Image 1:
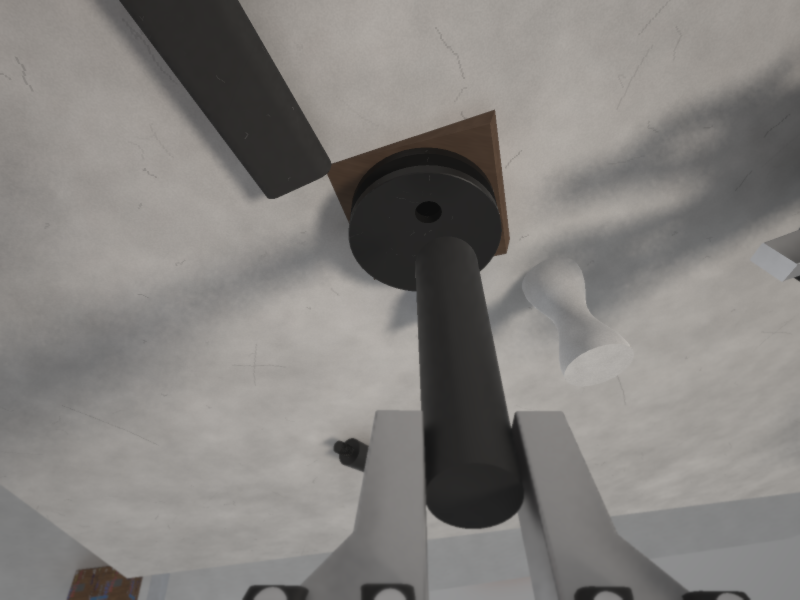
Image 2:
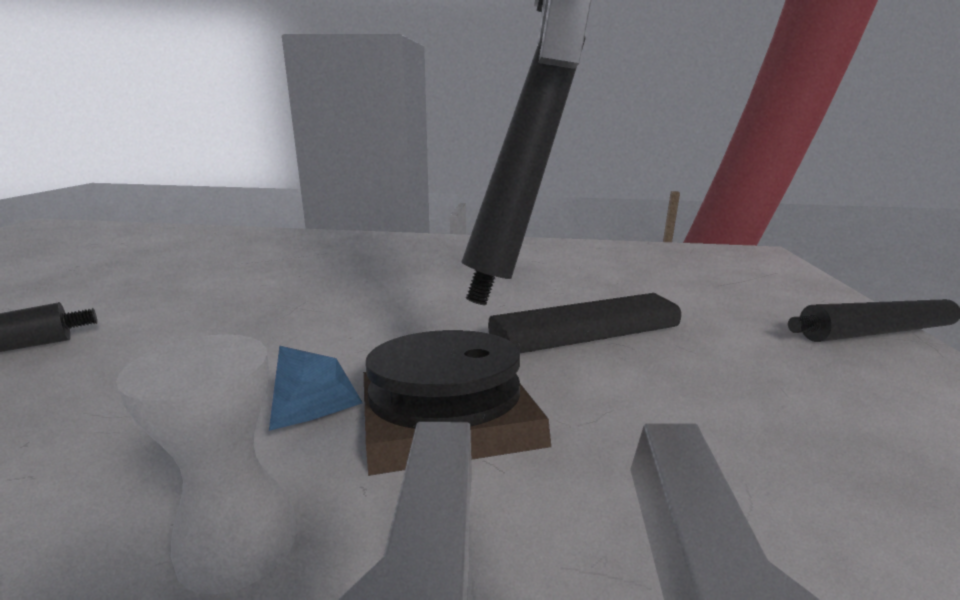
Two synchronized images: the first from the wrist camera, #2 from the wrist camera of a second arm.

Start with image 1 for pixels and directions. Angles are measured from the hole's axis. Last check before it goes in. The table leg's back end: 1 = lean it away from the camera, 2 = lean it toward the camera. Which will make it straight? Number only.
1
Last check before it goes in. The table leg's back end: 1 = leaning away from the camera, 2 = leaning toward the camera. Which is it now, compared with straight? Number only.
2
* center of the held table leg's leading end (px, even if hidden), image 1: [444, 251]
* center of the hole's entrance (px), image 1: [428, 212]
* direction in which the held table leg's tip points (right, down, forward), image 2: [-0.31, 0.93, 0.20]
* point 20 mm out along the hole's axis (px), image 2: [475, 310]
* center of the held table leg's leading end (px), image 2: [476, 301]
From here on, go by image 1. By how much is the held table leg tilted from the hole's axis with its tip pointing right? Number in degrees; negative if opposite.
0
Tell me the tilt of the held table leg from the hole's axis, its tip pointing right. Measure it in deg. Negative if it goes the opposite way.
0
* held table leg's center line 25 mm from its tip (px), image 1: [447, 278]
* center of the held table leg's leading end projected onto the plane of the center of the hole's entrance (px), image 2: [477, 357]
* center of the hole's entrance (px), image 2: [476, 353]
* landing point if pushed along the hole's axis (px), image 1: [440, 211]
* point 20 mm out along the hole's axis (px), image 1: [430, 242]
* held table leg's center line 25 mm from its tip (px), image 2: [494, 245]
